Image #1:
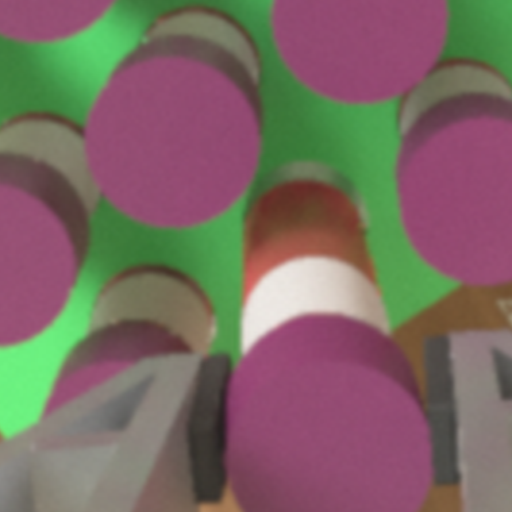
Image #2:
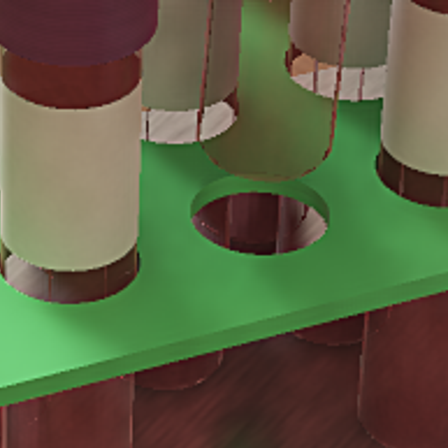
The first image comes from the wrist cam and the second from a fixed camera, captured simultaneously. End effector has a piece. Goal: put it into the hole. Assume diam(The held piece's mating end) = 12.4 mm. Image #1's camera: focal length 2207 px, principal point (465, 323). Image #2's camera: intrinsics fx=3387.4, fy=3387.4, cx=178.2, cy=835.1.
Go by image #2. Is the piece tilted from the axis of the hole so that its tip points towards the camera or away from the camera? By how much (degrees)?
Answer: 0°
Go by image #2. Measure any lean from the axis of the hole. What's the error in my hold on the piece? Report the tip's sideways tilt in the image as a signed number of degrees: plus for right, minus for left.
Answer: -2°
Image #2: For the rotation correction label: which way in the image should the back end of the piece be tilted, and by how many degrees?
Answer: Left, 2°
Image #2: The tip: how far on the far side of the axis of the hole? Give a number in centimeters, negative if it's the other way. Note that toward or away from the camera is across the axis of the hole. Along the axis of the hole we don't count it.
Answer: 0.0
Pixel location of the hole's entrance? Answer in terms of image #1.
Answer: (305, 222)
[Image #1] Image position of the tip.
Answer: (304, 236)
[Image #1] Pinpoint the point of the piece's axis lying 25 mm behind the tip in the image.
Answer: (312, 302)
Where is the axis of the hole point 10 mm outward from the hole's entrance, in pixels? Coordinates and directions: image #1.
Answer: (304, 245)
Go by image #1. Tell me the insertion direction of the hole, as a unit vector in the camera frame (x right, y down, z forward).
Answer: [-0.06, -0.28, 0.96]
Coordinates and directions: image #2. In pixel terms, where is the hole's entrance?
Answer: (259, 213)
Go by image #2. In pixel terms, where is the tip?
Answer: (264, 146)
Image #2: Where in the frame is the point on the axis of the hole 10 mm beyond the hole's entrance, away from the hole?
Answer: (265, 121)
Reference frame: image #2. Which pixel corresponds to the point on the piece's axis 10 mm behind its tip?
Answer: (274, 51)
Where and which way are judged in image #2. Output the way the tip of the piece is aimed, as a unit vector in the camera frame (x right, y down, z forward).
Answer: [-0.07, 0.70, 0.71]
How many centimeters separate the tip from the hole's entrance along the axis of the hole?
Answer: 0.7 cm
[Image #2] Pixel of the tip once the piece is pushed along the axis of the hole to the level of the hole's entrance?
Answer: (260, 212)
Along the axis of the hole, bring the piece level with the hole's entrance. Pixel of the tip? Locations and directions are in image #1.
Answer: (305, 220)
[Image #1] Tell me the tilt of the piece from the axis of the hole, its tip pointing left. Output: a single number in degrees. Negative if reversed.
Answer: +2
